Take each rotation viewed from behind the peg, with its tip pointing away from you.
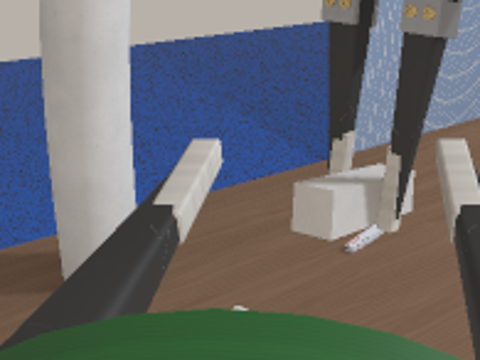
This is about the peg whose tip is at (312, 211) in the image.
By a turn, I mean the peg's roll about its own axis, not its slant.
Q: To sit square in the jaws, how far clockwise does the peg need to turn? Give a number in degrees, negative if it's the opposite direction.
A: -5
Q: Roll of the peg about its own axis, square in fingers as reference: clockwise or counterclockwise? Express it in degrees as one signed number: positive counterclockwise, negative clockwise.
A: -5
